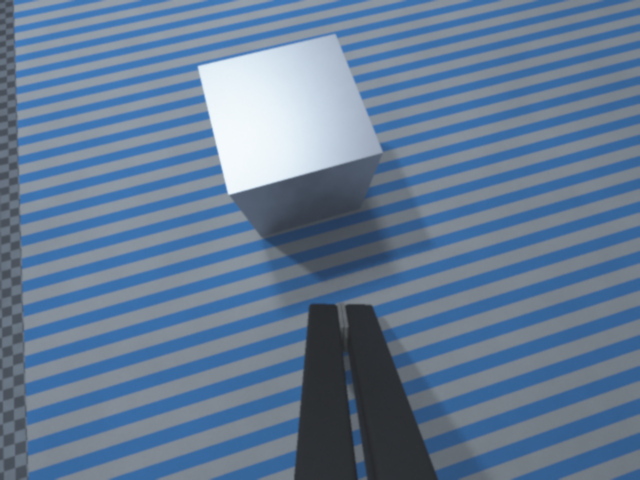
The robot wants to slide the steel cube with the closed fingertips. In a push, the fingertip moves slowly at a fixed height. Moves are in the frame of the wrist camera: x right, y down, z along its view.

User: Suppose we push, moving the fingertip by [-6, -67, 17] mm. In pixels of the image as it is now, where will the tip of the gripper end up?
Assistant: [327, 177]

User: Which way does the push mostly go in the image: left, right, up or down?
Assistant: up

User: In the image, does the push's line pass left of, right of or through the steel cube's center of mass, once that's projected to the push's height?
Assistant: Right of it

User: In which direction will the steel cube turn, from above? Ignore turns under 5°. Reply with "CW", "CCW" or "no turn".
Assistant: CCW

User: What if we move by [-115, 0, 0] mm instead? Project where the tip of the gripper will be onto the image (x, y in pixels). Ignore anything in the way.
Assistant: [93, 313]
